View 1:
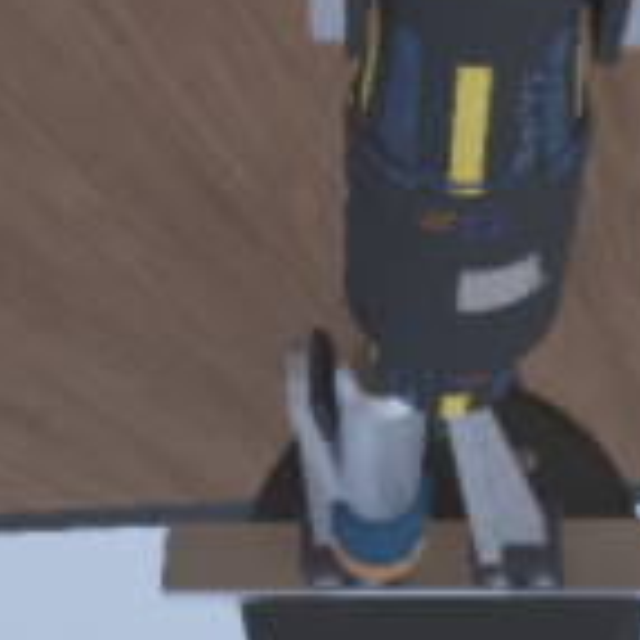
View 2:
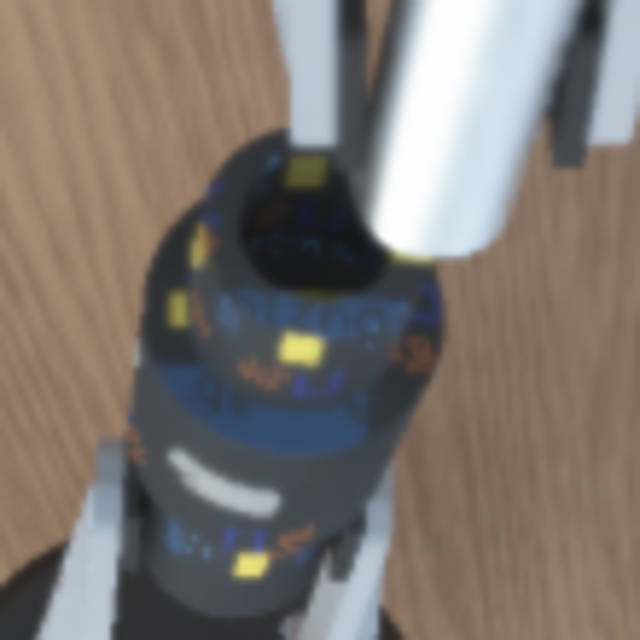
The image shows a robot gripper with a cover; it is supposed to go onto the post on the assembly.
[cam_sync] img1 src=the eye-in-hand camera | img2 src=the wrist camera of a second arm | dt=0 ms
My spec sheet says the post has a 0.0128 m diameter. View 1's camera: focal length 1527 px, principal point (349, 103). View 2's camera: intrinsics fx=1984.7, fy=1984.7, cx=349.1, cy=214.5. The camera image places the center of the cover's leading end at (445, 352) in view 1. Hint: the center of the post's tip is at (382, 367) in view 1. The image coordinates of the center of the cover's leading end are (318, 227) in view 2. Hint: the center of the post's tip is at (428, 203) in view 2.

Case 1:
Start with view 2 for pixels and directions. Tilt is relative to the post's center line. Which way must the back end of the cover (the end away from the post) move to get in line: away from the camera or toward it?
Toward it

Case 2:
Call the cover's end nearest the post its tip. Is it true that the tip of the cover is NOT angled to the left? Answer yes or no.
yes

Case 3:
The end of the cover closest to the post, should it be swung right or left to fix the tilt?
It should be swung left.

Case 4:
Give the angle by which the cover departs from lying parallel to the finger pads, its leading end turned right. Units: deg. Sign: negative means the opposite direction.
0.4
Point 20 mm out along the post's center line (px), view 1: (384, 307)
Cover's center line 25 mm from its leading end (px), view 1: (456, 240)
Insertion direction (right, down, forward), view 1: [0.01, 0.51, 0.86]
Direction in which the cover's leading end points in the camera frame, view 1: [0.00, 0.65, 0.76]
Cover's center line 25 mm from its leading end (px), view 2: (284, 344)
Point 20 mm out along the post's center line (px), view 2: (390, 338)
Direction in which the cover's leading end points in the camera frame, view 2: [0.14, -0.43, -0.89]
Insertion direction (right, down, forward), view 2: [0.13, -0.58, -0.81]
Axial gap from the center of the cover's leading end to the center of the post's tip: 5 mm
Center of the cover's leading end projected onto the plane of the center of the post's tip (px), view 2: (326, 191)
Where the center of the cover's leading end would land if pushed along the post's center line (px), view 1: (443, 365)
